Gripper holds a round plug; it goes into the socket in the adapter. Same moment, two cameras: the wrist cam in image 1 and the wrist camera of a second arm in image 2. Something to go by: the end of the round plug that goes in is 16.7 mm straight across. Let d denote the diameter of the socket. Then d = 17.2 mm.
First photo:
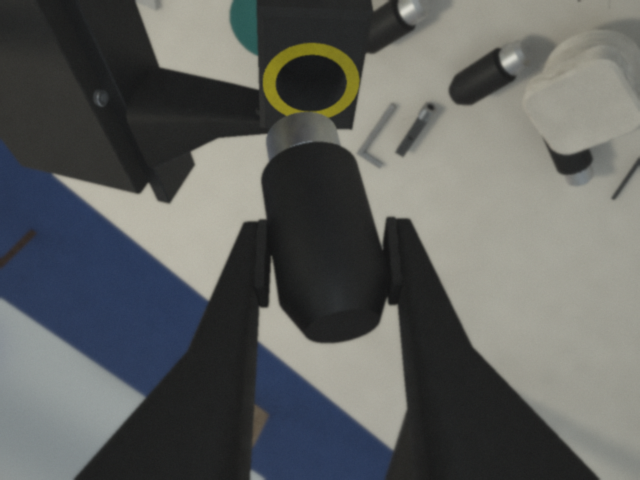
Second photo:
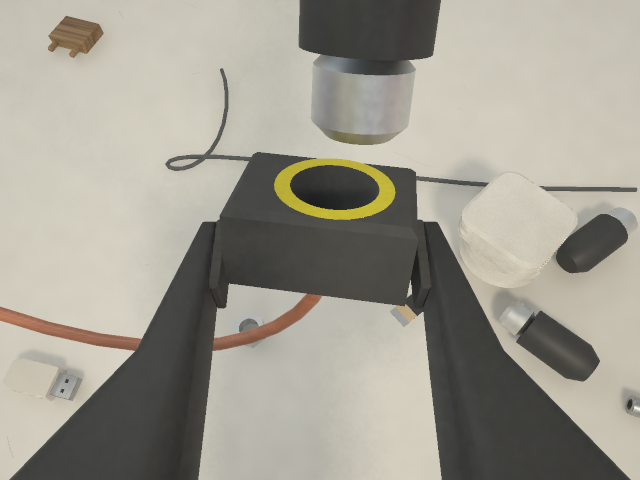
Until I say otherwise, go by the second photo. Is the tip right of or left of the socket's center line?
Right
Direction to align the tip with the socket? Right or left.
Left
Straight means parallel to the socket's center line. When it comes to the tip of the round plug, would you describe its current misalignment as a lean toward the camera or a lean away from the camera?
Toward
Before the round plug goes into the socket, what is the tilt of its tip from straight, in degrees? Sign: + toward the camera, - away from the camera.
+7.5°
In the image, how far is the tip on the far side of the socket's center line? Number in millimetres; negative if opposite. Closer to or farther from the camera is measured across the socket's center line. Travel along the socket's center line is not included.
-3.0
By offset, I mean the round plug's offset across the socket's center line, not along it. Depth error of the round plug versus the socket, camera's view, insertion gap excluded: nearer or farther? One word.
nearer
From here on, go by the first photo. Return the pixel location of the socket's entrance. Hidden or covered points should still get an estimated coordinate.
[311, 84]
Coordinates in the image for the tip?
[300, 131]
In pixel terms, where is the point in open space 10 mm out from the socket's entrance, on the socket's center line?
[312, 114]
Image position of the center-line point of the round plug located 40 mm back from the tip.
[332, 279]
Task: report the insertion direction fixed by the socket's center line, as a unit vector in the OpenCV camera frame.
[-0.04, -0.84, 0.54]
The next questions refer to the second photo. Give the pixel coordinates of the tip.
[358, 134]
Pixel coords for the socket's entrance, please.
[334, 186]
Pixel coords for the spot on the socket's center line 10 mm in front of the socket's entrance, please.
[338, 137]
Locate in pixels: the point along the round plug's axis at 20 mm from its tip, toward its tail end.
[369, 8]
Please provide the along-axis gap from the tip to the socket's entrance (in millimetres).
12.3 mm
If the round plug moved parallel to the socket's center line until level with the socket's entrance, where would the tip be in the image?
[351, 195]
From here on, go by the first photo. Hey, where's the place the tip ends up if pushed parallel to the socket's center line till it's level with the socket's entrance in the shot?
[299, 95]
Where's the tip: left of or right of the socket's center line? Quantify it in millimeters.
Left, 3.1 mm
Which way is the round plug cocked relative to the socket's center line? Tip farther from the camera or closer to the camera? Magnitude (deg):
Farther, 0.6°
